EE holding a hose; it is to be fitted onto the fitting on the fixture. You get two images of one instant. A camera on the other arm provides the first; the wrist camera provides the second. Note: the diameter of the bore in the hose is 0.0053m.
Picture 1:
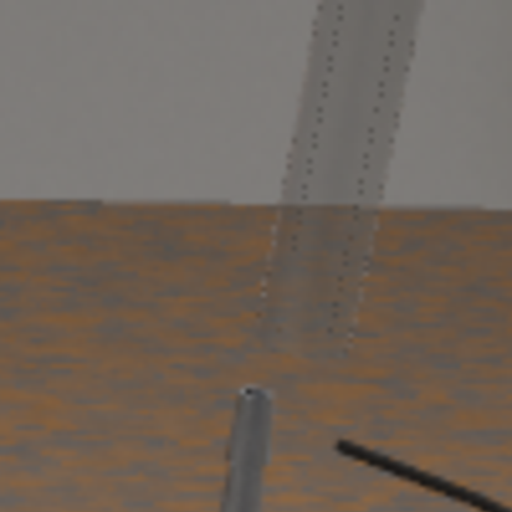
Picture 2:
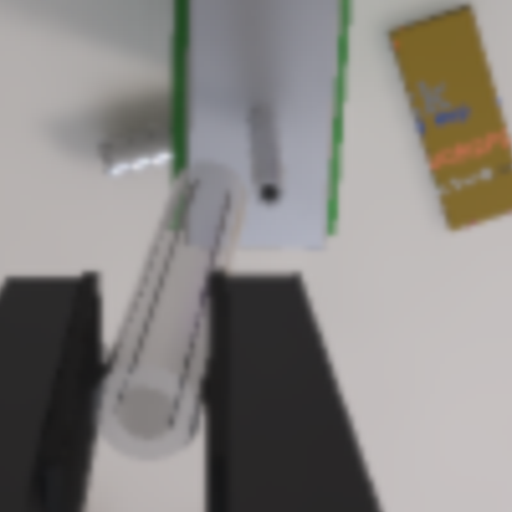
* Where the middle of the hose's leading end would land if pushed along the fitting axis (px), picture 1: [291, 416]
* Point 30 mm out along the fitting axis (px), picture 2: [277, 296]
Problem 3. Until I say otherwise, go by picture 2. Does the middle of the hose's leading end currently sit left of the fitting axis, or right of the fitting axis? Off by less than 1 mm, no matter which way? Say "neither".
Left
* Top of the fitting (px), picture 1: [256, 392]
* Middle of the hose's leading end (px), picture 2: [209, 196]
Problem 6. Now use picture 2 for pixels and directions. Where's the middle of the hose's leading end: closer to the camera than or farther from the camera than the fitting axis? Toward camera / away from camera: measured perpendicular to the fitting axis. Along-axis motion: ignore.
Closer
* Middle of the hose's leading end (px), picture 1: [301, 342]
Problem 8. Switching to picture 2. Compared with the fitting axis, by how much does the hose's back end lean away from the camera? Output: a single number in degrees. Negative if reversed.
-1.2
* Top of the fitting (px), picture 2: [269, 193]
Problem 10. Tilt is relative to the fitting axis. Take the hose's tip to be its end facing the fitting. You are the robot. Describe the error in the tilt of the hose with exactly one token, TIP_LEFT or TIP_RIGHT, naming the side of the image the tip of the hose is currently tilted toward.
TIP_RIGHT
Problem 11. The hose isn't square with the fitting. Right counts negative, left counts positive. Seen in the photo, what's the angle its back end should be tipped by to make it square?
-5.5°
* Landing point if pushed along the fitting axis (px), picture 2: [210, 175]
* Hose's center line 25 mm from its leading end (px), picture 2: [184, 280]
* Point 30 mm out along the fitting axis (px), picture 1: [298, 84]
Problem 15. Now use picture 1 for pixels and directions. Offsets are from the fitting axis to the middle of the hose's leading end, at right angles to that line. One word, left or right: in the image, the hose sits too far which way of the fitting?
right
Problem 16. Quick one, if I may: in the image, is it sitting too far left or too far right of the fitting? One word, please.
right
